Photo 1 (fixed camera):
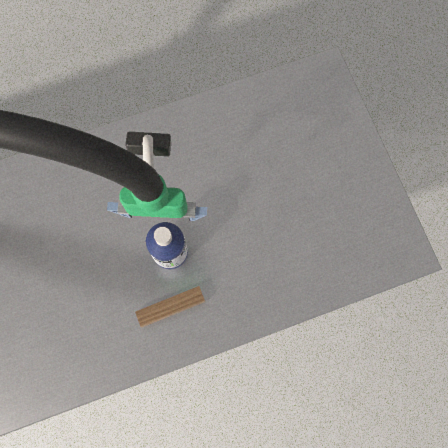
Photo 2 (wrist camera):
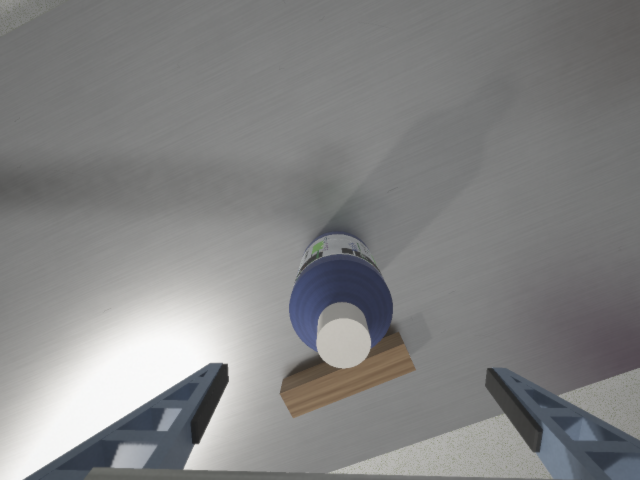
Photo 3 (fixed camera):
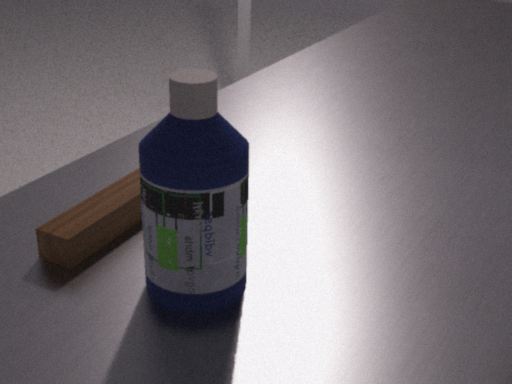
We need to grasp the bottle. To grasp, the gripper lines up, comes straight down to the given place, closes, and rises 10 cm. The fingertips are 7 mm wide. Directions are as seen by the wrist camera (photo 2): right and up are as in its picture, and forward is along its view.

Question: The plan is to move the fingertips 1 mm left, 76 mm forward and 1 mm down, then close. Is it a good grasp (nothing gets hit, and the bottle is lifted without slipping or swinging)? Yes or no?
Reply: Yes

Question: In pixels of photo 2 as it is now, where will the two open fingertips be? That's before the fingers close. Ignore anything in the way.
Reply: (262, 322) and (418, 324)

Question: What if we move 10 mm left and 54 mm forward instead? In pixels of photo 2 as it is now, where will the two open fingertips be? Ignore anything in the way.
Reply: (237, 331) and (413, 333)

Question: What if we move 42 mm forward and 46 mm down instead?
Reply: (252, 433) and (441, 437)

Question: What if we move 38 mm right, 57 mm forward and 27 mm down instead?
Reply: (330, 380) and (505, 384)

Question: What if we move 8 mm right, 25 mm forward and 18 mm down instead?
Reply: (261, 391) and (474, 395)

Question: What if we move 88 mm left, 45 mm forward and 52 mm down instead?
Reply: (74, 442) and (257, 446)

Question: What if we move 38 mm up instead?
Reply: (228, 266) and (485, 268)

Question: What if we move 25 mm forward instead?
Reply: (243, 349) and (455, 352)
